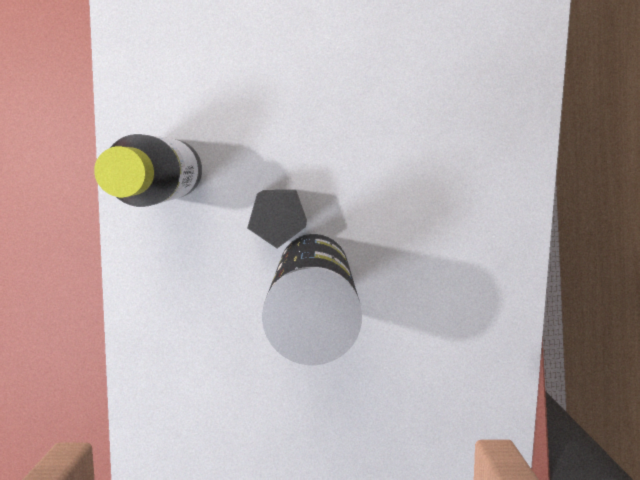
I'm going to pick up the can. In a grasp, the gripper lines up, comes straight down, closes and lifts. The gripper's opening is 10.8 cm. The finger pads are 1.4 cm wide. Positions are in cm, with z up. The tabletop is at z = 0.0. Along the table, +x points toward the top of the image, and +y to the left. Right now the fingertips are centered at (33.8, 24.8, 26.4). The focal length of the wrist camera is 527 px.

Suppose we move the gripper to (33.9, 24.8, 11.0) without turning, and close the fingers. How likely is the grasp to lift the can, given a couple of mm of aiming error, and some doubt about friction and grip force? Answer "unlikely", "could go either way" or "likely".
likely

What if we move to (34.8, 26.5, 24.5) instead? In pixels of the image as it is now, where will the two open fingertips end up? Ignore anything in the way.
(65, 403) and (405, 401)

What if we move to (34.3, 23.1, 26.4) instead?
(153, 450) and (534, 448)

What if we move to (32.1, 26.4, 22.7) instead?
(98, 453) and (398, 451)
